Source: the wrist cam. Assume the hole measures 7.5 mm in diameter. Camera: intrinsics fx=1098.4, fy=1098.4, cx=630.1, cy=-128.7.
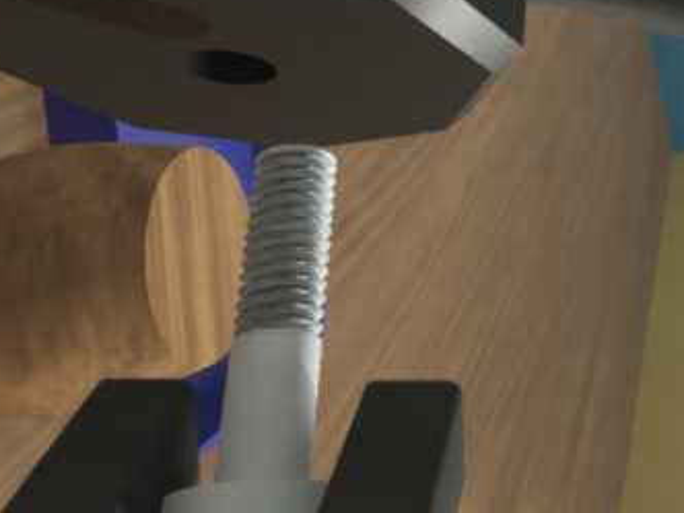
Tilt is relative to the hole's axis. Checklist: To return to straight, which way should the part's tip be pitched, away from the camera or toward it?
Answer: The tip should be pitched 7° toward the camera.
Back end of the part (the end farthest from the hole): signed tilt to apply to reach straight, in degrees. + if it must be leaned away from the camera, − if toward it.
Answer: 7°
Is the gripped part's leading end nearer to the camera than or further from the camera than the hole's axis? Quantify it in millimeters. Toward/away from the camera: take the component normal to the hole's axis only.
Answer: Nearer, 4 mm
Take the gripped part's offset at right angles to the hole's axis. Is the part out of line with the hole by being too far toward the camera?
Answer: Yes
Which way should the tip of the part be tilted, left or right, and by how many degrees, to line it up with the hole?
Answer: Right, 3 degrees
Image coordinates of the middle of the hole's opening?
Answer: [229, 68]
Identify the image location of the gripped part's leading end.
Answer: [296, 159]
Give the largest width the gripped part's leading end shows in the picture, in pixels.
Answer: 80 px
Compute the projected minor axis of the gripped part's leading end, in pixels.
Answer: 31 px
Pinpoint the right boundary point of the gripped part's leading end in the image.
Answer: [335, 161]
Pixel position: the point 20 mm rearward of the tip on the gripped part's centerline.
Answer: [264, 455]
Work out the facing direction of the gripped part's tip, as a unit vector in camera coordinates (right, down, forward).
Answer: [-0.08, -0.79, 0.61]
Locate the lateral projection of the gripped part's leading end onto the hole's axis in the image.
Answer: [208, 166]
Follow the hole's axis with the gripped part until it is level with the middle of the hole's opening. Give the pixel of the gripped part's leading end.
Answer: [313, 59]
